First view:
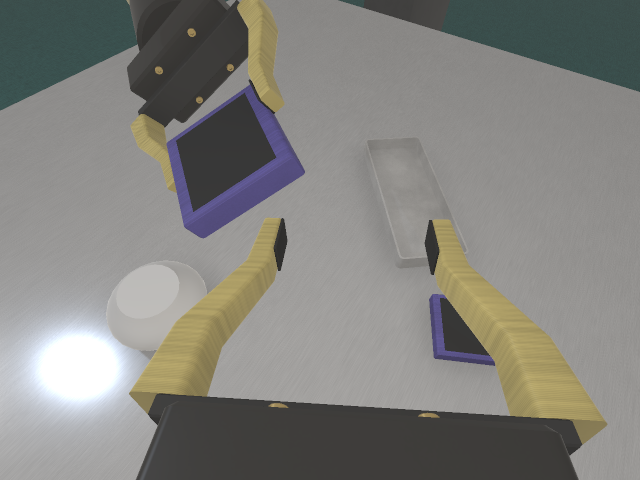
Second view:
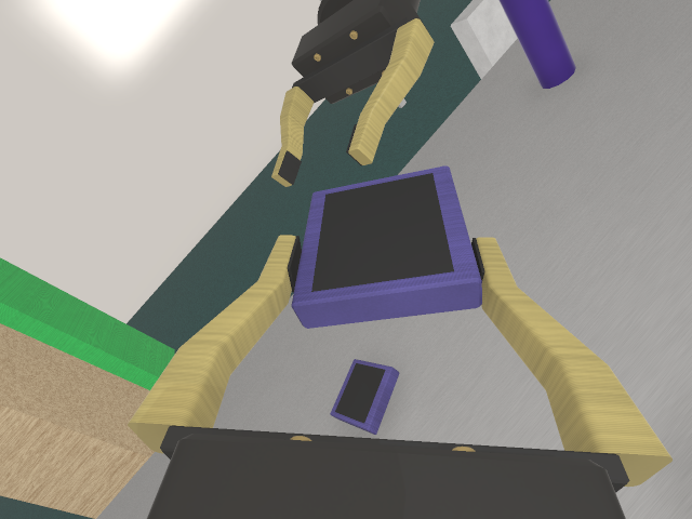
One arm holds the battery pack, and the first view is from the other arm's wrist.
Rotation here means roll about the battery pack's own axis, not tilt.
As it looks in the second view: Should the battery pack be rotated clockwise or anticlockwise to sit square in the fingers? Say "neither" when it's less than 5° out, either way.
clockwise

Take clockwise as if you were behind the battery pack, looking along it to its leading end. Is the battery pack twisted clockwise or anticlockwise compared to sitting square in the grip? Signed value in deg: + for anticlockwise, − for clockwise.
12

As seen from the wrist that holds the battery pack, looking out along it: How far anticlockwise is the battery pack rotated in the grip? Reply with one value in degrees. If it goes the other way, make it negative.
12
